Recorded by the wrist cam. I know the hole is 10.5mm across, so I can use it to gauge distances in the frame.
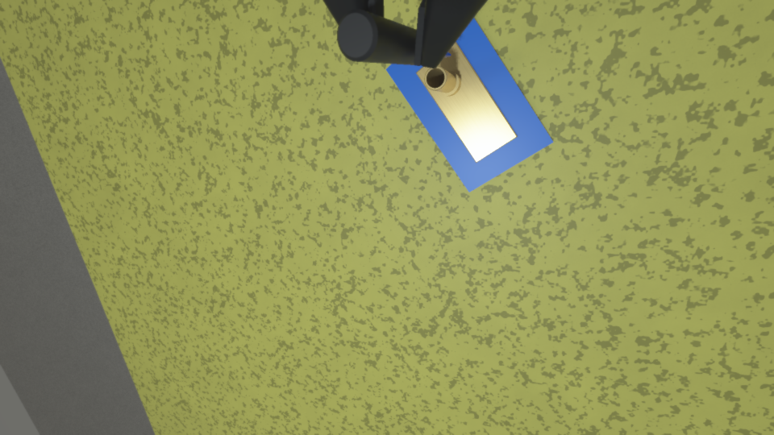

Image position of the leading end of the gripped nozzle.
(449, 55)
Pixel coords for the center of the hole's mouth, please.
(435, 78)
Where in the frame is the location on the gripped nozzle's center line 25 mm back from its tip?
(437, 52)
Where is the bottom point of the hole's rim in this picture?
(434, 88)
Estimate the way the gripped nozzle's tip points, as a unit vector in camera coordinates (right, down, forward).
[0.40, -0.38, 0.84]
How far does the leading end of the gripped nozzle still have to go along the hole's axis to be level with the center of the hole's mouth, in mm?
Hard to tell from nearly end-on: about 0 to 17 mm. A look from the side would help.
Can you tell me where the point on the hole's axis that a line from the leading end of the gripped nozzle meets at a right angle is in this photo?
(435, 78)
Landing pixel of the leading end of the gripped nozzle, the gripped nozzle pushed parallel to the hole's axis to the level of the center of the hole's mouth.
(449, 55)
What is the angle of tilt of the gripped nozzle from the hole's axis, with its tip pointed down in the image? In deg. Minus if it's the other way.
-4
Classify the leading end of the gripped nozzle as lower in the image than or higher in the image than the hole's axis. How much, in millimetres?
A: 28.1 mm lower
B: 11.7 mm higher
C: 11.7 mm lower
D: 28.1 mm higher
B
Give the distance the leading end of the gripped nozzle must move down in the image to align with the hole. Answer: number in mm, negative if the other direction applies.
11.7
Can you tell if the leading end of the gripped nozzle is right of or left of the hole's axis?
Right
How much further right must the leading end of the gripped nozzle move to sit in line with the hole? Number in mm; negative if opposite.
-7.1
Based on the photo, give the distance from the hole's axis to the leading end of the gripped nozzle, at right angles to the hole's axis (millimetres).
13.7
